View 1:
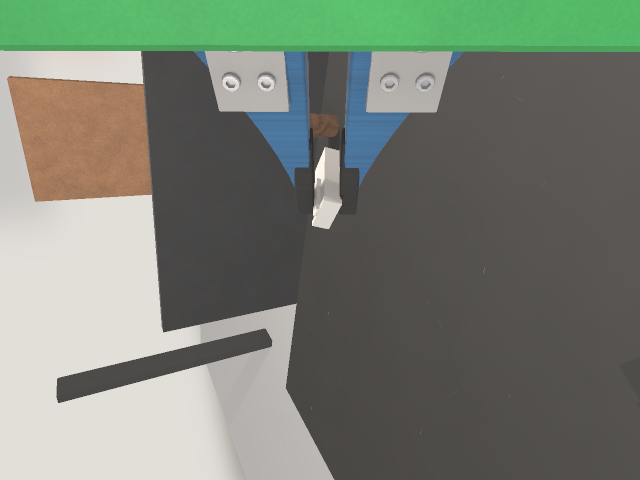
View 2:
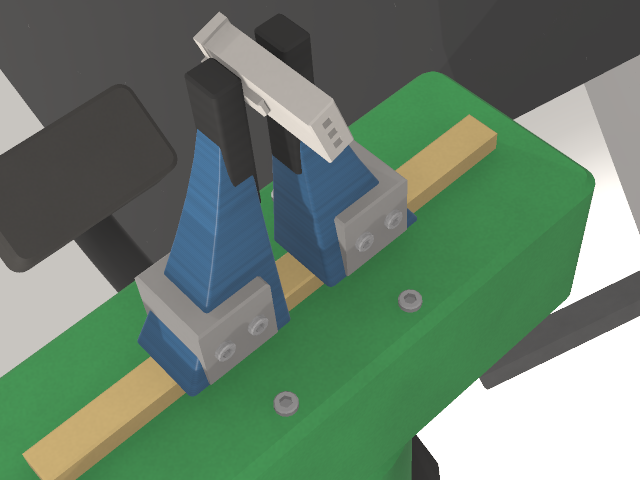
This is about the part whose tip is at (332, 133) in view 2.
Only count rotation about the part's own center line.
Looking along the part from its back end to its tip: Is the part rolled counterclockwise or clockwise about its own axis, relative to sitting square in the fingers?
clockwise
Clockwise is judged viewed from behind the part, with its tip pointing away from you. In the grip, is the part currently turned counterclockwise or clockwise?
clockwise
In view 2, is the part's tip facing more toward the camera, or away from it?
toward
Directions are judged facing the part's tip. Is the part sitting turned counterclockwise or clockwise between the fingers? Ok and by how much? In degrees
counterclockwise, 18°
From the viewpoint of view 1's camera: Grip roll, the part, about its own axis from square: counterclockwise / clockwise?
clockwise
